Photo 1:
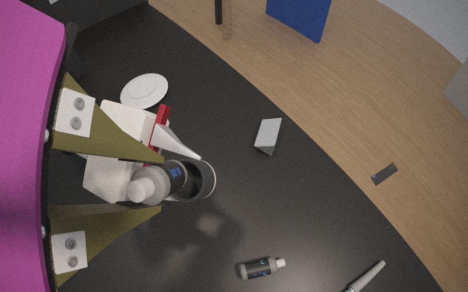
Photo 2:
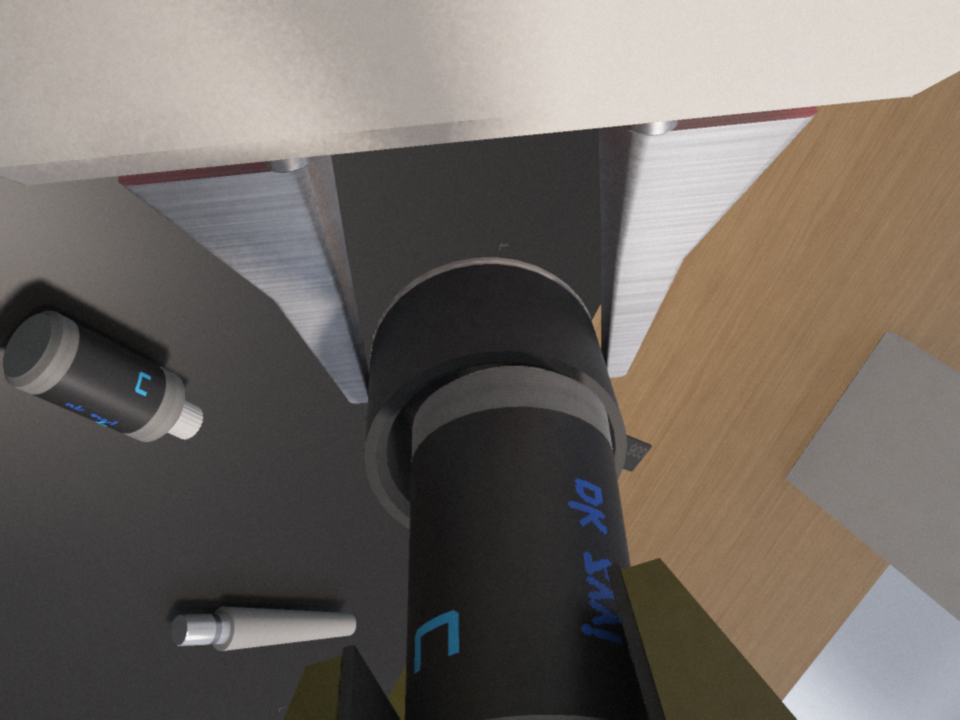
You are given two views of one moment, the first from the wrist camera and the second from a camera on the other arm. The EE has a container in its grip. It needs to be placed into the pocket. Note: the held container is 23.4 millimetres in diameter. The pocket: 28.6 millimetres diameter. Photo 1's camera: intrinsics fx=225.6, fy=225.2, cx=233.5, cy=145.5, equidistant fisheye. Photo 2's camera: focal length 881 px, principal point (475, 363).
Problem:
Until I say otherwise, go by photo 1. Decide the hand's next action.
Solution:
Tilt the container's back end 8.1° up in the image and 11.8° farther from the camera, pivoting on its leading end. Shift the container 5 mm down in the image and 8 mm closer to the camera. Then slide it straight in.
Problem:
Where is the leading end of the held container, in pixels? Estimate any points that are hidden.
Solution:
(173, 174)
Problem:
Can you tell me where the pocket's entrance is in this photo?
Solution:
(184, 180)
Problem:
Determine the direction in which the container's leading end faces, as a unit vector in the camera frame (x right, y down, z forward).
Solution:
[0.07, -0.03, 1.00]
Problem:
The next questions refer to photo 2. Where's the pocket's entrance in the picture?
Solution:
(496, 458)
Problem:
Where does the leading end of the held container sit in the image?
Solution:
(509, 417)
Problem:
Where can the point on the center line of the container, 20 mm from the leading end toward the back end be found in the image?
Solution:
(518, 567)
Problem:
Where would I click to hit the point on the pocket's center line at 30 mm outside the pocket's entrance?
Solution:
(520, 654)
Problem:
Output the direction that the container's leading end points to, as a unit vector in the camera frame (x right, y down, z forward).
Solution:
[-0.03, -0.76, 0.65]
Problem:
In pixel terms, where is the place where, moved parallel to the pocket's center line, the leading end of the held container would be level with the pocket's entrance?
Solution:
(507, 403)
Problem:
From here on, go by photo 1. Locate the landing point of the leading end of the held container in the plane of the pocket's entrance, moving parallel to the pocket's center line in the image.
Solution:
(175, 174)
